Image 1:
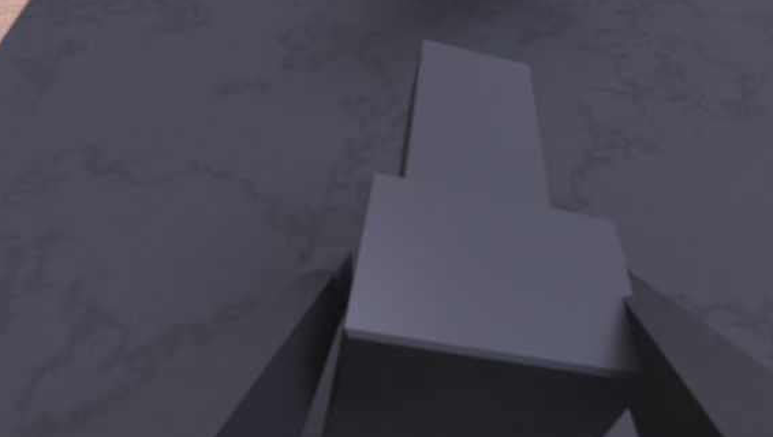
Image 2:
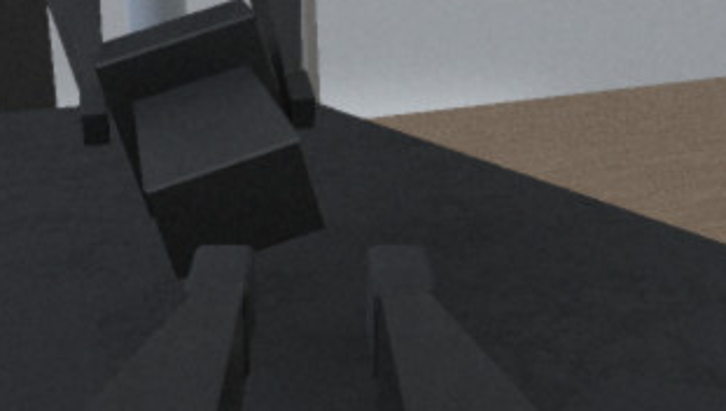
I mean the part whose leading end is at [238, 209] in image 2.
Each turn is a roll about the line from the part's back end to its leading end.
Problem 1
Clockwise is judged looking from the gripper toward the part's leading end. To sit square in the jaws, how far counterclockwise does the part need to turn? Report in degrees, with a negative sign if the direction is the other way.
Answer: 15
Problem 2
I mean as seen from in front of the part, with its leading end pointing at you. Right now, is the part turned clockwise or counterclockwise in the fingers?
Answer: Counterclockwise
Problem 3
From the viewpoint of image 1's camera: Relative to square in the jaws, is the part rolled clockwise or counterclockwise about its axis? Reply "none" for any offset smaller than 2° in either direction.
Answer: Clockwise
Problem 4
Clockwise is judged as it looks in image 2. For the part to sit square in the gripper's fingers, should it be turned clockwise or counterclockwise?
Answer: Clockwise
